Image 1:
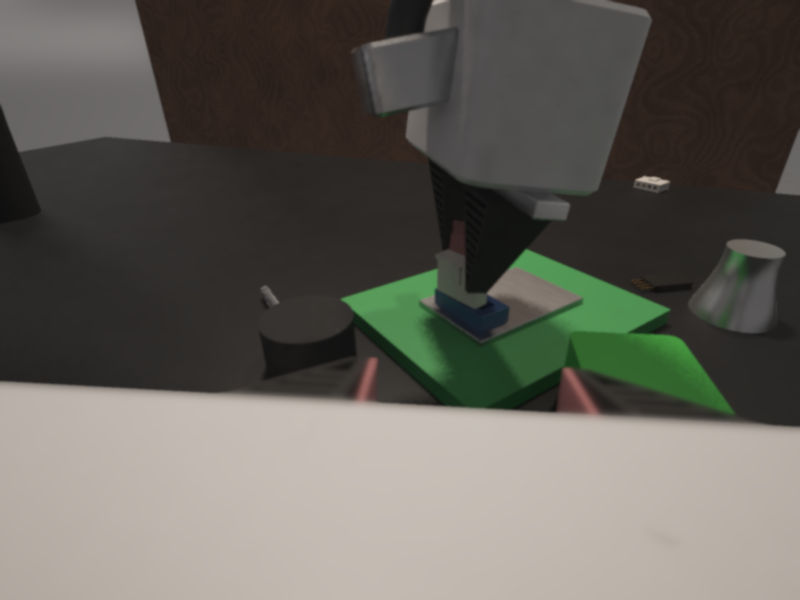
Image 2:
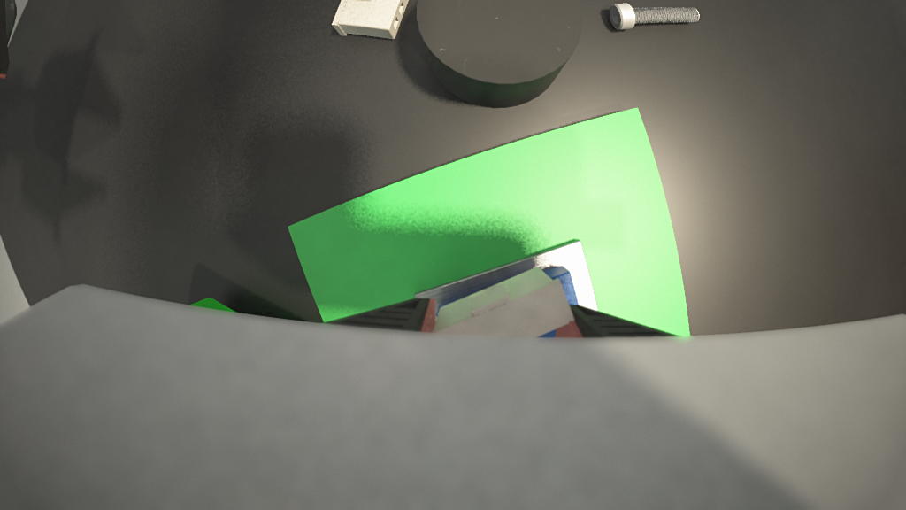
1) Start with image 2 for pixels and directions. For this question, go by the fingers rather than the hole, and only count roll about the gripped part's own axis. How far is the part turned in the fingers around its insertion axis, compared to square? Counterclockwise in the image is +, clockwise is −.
26°
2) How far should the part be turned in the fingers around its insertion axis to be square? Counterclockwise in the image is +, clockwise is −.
-26°
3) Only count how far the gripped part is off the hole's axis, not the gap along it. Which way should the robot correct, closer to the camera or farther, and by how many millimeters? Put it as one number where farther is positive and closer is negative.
+9 mm
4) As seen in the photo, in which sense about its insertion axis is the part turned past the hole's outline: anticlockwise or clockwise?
anticlockwise
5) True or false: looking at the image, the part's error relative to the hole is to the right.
False
